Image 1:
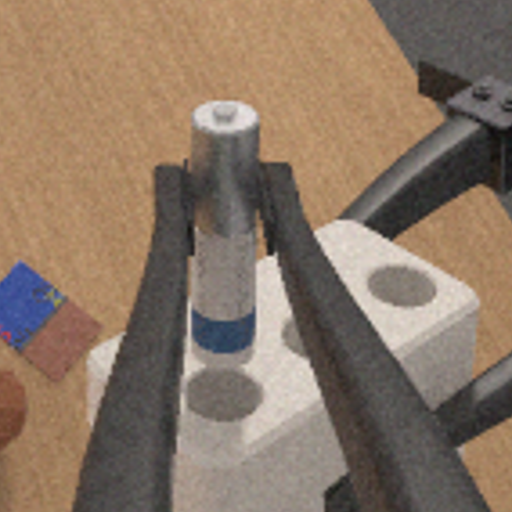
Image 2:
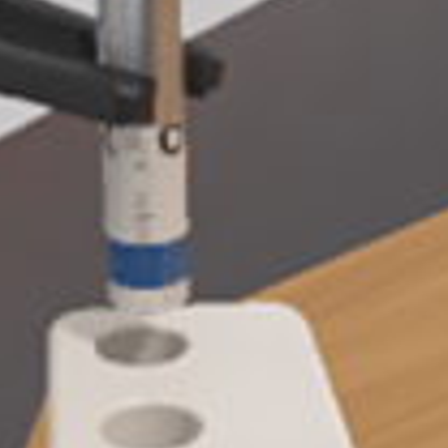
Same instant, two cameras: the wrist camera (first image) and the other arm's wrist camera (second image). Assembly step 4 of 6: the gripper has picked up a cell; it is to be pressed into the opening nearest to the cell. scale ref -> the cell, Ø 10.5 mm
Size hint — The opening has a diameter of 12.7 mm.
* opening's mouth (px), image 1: (222, 392)
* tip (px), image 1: (223, 349)
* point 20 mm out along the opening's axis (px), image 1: (224, 291)
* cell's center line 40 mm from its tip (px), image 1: (224, 138)
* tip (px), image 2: (149, 299)
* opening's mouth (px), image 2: (140, 344)
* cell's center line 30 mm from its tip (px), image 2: (141, 83)
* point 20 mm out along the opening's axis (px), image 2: (137, 208)
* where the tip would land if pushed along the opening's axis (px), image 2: (150, 347)
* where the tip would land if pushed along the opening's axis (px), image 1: (222, 385)
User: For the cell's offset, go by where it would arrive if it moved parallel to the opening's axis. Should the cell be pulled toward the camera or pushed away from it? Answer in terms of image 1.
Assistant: pulled
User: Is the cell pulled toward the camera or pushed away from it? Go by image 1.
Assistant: pushed
